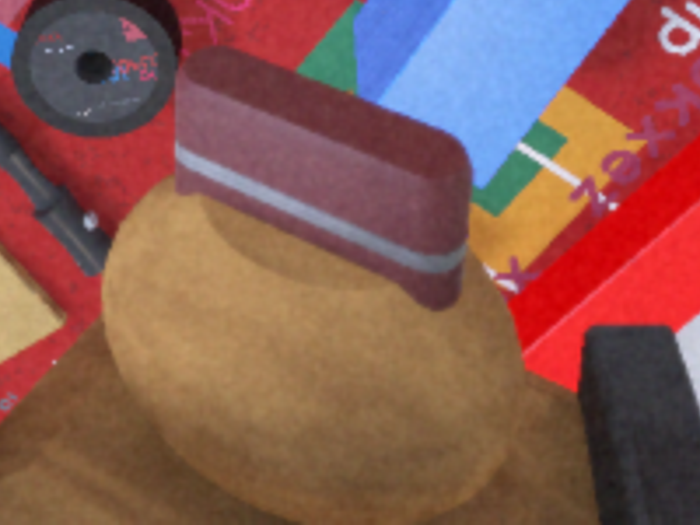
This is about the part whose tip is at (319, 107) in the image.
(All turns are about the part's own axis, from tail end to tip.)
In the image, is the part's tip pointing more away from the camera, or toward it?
toward
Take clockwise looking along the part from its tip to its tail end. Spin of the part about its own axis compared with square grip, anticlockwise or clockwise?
clockwise
